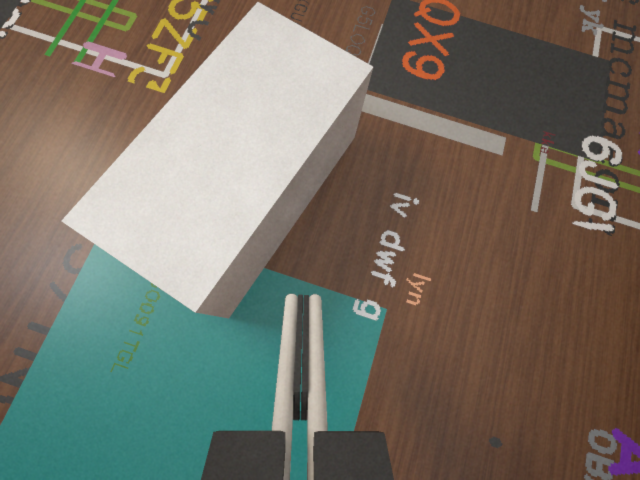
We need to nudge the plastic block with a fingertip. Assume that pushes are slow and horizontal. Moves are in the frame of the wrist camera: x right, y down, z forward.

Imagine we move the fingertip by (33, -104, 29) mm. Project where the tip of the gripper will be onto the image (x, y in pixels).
(381, 57)

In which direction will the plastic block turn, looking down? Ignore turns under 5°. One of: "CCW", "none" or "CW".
none
